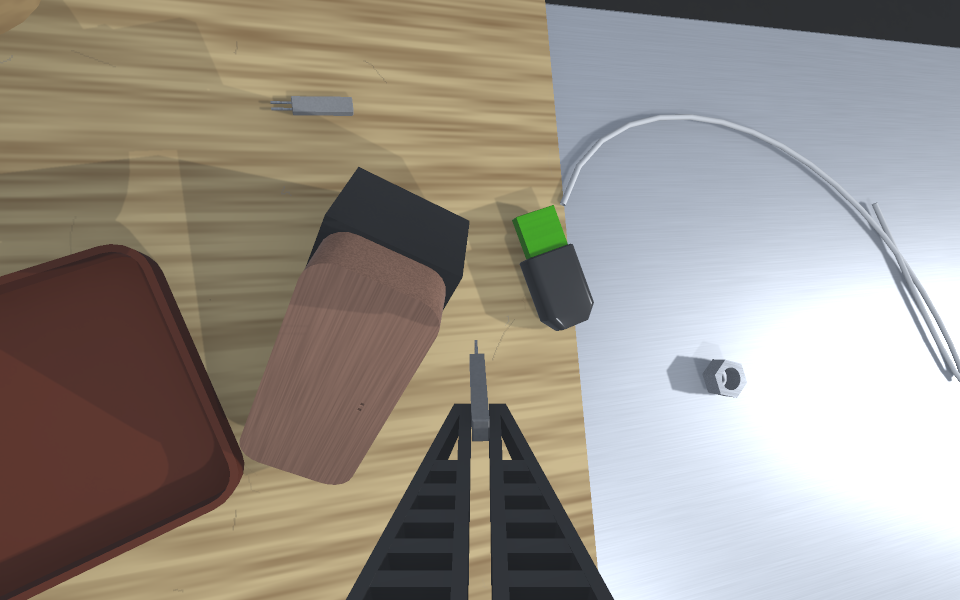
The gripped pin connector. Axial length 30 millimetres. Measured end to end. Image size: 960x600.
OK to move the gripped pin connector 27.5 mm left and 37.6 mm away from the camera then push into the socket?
No. Swing the gripped pin connector's back end 3° left and 5° away from the camera, pivoting on its tip. Twist it 27° clockwise, as seen from its back end. Then make that move, and guide it straight in.
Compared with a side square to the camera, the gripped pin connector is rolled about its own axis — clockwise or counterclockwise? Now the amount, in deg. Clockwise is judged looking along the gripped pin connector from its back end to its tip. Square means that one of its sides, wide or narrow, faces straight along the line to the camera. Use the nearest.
Hard to tell from this view: somewhere between 18° clockwise and 13° counterclockwise. I'd look again from closer, or from another side.
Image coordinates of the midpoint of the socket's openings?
x=360, y=407
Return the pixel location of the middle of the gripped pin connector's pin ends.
x=475, y=345
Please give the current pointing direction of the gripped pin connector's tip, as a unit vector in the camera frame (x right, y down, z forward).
[-0.04, -0.50, 0.86]
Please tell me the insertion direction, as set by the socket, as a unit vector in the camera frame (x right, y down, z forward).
[0.04, -0.56, 0.83]
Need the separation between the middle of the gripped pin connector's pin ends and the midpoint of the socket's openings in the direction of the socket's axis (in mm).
6.3 mm
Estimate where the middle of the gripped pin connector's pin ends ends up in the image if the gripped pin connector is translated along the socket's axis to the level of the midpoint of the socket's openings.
x=476, y=330
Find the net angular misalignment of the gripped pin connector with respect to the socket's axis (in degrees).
6°
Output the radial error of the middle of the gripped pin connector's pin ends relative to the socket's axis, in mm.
46.6 mm
